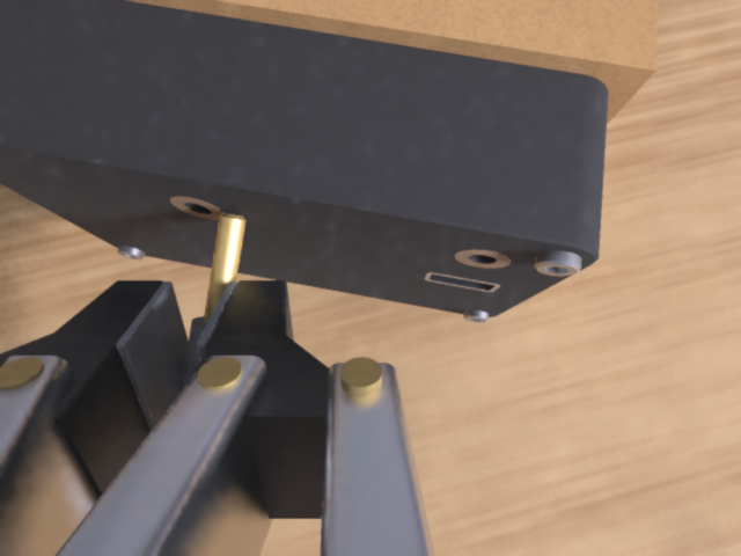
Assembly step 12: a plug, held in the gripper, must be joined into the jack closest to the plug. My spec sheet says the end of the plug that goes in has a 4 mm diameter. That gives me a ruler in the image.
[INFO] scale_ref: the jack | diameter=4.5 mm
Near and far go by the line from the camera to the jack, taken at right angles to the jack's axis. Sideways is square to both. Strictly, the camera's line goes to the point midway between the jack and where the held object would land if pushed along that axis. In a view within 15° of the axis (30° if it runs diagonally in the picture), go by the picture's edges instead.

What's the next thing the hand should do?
Tilt the plug's tail end 7.0 degrees left and 20.6 degrees to the near side, pivoting on its tip. Move the plug 5 mm left and 5 mm to the far side. Then slide it straight in.
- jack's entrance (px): (198, 208)
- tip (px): (233, 214)
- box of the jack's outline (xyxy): [183, 202, 212, 214]
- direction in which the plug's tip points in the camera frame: [0.20, -0.97, -0.13]
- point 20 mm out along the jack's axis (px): (161, 328)
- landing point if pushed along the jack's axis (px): (234, 210)
